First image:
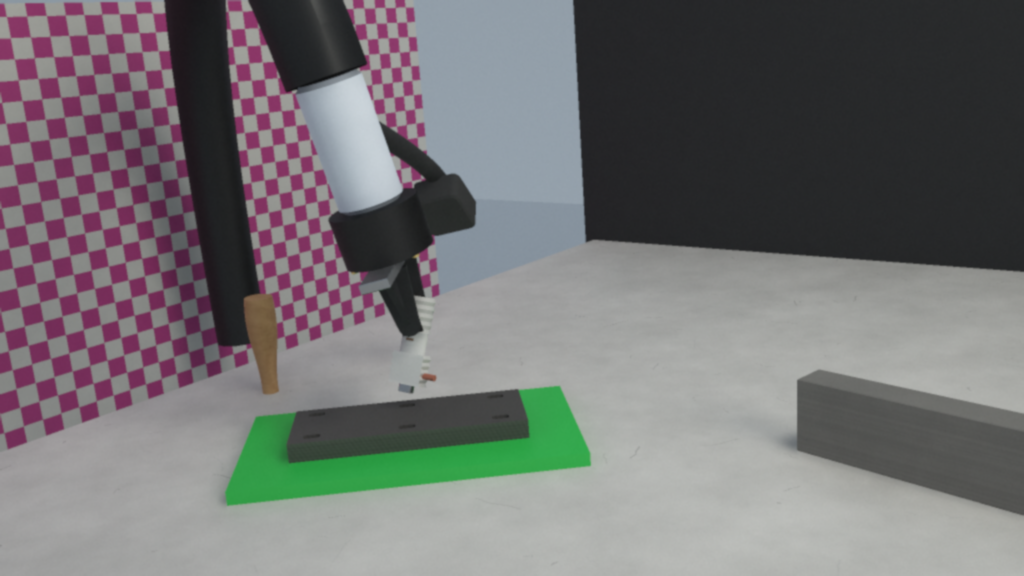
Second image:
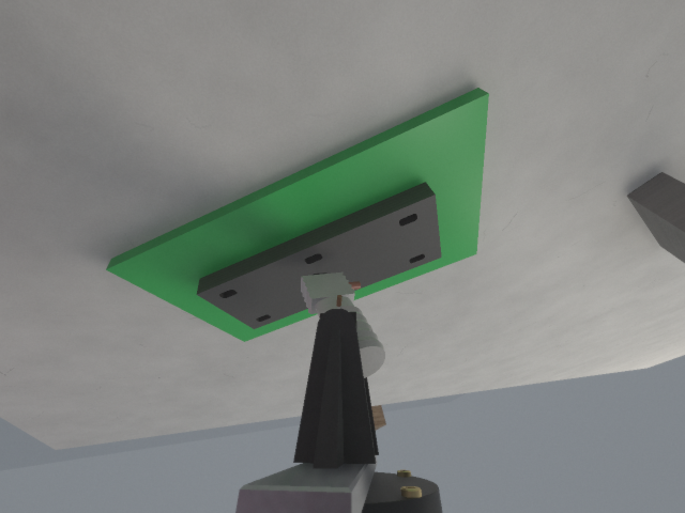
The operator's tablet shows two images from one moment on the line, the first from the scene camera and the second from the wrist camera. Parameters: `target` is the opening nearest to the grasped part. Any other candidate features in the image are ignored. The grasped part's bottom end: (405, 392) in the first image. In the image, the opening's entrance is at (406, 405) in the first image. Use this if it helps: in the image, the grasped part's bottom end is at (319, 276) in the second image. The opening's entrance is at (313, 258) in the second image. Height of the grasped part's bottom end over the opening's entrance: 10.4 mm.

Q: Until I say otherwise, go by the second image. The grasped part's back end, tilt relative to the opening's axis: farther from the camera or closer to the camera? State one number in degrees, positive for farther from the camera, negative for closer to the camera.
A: -18
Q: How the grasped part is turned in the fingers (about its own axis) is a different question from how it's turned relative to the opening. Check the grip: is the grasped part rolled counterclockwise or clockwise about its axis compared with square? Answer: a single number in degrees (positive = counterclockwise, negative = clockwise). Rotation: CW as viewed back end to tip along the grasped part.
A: -24
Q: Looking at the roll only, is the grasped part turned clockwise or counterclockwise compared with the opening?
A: clockwise
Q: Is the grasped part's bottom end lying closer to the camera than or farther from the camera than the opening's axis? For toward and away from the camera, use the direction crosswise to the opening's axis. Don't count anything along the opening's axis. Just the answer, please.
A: farther
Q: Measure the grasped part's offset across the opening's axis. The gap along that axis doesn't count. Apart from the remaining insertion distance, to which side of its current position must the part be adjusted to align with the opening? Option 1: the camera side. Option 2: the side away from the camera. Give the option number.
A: 1
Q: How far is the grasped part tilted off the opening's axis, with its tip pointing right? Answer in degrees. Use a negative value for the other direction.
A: -9
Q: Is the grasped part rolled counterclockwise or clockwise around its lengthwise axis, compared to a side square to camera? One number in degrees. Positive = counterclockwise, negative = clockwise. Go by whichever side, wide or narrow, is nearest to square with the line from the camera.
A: -26
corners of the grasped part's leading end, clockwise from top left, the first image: (397, 390), (401, 391), (413, 393), (409, 393)
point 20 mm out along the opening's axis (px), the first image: (403, 375)
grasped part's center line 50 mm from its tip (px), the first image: (418, 314)
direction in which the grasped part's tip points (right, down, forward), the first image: [-0.16, 0.99, -0.03]
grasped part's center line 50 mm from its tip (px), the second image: (352, 341)
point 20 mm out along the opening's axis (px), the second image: (318, 287)
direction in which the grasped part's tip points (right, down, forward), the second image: [-0.34, -0.45, 0.83]
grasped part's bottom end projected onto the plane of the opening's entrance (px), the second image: (317, 262)
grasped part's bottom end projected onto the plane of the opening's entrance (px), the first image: (407, 407)
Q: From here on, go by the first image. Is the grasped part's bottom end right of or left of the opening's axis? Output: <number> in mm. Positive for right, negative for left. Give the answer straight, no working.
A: 0.0
